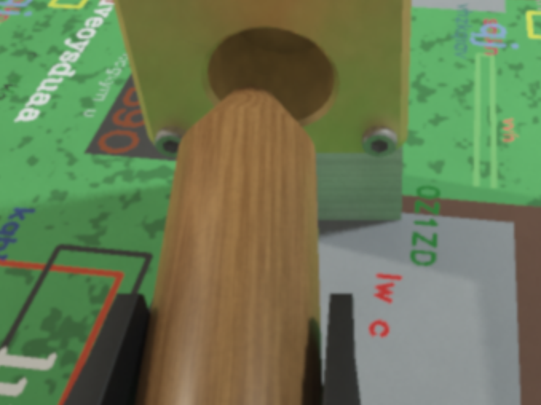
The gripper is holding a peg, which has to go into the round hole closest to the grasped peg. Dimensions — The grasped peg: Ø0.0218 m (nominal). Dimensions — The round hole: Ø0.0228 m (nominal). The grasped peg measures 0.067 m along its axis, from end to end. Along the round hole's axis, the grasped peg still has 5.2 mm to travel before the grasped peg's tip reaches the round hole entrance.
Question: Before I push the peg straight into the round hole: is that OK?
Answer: Not yet. Tilt the peg's rear end 5° to the left, pivoting on its tip. Shift the peg 2.6 mm to the right and 0.9 mm toward the viewer. Then slide it straight in.
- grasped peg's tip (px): [251, 102]
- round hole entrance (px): [270, 81]
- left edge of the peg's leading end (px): [228, 100]
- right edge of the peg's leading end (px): [274, 105]
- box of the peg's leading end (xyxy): [227, 85, 274, 119]
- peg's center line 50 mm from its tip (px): [232, 384]
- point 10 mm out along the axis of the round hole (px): [263, 120]
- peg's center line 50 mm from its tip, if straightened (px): [194, 383]
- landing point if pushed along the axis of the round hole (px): [255, 82]
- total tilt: 5°
